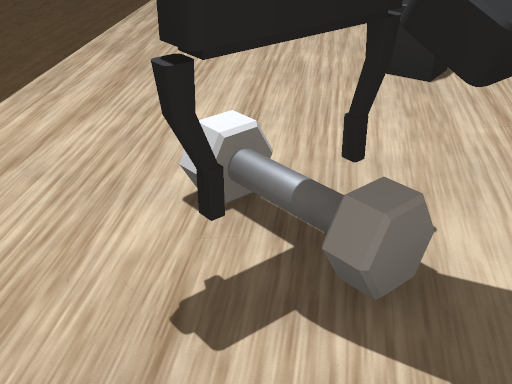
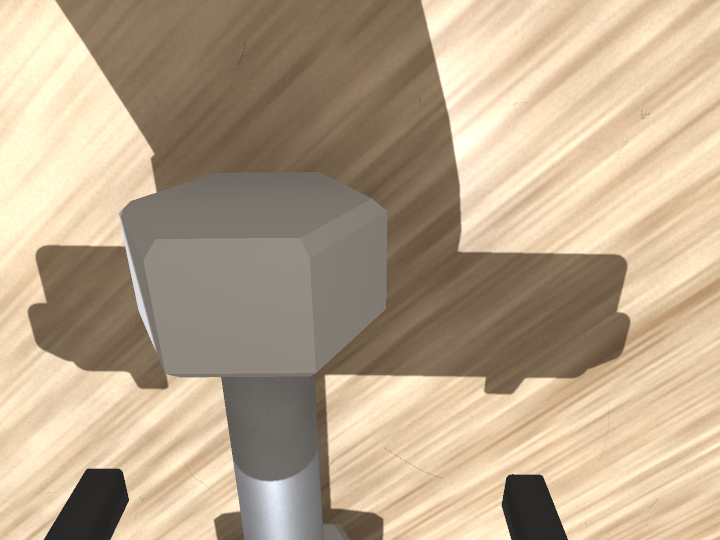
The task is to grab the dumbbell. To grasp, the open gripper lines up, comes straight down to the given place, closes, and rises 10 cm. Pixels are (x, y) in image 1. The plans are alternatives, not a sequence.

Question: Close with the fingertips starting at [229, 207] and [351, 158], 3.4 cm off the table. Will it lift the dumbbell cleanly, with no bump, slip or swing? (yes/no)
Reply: no

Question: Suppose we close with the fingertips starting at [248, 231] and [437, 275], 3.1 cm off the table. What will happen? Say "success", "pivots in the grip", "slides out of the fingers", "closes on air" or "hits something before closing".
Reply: slides out of the fingers

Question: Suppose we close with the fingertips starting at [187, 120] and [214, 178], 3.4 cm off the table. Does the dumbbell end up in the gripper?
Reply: No.

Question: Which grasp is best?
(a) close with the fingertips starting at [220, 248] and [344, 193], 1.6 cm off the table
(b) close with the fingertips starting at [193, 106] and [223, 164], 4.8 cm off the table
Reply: (a)

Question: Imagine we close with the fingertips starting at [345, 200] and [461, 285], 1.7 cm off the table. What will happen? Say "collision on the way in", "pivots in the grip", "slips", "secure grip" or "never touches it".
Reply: pivots in the grip

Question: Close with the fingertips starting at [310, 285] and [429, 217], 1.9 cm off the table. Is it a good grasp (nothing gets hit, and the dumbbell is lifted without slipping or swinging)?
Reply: No.

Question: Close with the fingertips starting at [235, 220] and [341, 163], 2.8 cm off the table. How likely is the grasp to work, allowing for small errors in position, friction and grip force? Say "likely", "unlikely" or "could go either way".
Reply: could go either way
